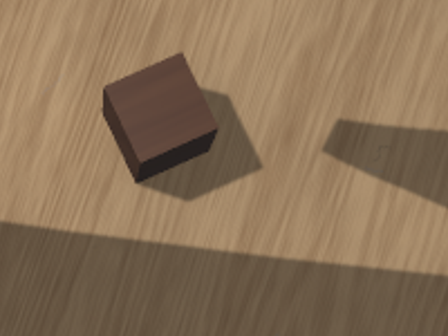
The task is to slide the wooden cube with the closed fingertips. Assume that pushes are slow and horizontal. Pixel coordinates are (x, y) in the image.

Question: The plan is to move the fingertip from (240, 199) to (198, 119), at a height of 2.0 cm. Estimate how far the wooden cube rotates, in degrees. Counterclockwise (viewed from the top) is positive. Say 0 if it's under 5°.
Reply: 37
